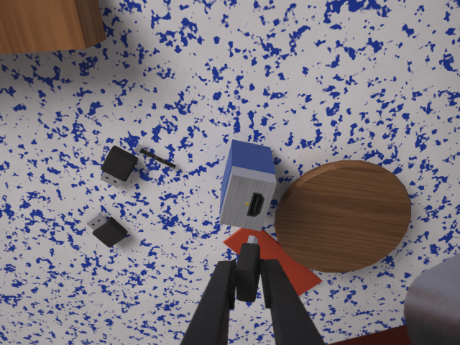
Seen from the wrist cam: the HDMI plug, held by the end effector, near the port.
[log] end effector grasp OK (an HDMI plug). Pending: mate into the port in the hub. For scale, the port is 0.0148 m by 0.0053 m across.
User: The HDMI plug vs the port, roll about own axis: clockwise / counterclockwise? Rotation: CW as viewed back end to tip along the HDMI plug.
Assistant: Counterclockwise
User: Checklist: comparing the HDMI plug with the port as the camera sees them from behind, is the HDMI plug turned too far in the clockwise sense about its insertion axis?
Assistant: No
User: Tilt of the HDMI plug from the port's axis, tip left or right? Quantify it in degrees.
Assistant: Right, 10°
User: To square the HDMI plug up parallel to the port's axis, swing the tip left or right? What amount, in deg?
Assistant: Left, 10°
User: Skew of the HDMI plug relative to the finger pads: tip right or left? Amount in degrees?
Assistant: Right, 10°
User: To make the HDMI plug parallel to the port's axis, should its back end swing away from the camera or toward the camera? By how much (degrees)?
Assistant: Away, 1°
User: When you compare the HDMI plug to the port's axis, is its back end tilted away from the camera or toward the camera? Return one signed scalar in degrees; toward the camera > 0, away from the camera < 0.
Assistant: 1
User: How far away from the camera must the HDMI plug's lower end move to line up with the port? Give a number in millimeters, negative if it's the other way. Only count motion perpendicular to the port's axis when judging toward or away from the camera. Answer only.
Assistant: -0.7
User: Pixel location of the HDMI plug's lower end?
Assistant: [253, 246]
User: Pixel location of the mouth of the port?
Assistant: [256, 205]
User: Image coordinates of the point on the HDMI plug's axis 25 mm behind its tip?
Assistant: [246, 282]
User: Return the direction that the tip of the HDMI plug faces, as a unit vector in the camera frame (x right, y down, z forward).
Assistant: [0.20, -0.47, 0.86]
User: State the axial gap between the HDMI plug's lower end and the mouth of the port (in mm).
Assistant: 36.0 mm
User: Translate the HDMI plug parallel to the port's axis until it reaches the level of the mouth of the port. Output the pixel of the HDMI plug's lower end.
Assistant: [251, 206]
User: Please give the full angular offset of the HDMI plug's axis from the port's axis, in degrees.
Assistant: 10°
